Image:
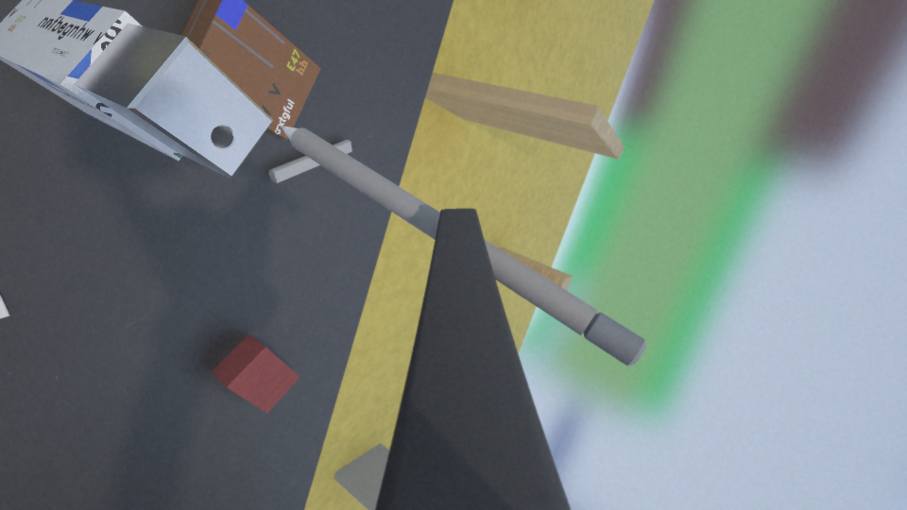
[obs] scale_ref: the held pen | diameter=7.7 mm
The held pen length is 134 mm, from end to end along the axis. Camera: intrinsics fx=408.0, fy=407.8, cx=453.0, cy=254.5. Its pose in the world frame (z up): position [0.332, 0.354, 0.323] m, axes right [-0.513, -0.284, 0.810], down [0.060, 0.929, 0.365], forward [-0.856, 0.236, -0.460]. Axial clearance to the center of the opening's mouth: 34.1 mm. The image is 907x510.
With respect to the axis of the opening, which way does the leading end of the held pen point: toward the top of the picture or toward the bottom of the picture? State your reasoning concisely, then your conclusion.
Leading end at (282, 126)
50 mm back along its center line: (385, 192)
If it were straight, that would be at (386, 164)
The difference has a component of 26.9 px toward the bottom of the picture
At about 3.33 px/mm, that's 26.9 / 3.33 = 8.1 mm
Its tail end leans asin(8.1 / 50) = 9° that way, so its leading end points toward the top of the picture
So: Up
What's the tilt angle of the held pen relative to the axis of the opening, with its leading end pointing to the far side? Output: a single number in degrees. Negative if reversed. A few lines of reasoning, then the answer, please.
If it were straight, the held pen would be seen about 36° from end-on
It's seen about 42° from end-on
Its tail end leans 42 - 36 = 6° to the far side, so its leading end points to the near side
So: -6
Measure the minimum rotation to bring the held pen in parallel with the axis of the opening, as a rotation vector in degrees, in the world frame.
[10, 4, 0]
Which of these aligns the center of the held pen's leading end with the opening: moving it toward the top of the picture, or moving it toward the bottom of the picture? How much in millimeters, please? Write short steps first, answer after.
Leading end at (282, 126), opening at (223, 137)
Gap along the axis ≈ 34.1 mm
Pushed straight in, it lands at (228, 107)
Its miss has a component of 29.6 px toward the top of the picture
Scale that way ≈ 2.56 px/mm
Offset = 29.6 / 2.56 = 11.6 mm
So: 11.6 mm down
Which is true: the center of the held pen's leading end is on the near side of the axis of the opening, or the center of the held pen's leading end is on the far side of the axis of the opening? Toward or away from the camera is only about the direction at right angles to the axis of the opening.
Near side
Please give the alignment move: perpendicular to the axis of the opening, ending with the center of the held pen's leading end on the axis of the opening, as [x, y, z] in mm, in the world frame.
[0.2, 11.7, 0.0]
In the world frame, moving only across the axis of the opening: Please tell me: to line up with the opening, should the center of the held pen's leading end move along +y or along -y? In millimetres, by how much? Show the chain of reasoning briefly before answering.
Move toward the bottom of the picture ≈ 11.6 mm, along [0.16, 0.99, 0.00]
Move to the far side ≈ 1.6 mm, along [-0.99, 0.16, 0.00]
y: 11.6 × 0.99 + 1.6 × 0.16 = 11.7 mm
So: 11.7 mm +y
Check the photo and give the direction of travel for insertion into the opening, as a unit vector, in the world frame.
[0.00, 0.00, -1.00]
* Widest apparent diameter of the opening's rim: 23 px
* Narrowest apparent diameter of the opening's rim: 22 px
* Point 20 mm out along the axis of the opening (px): (252, 149)
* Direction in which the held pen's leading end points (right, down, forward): [-0.78, -0.52, 0.34]
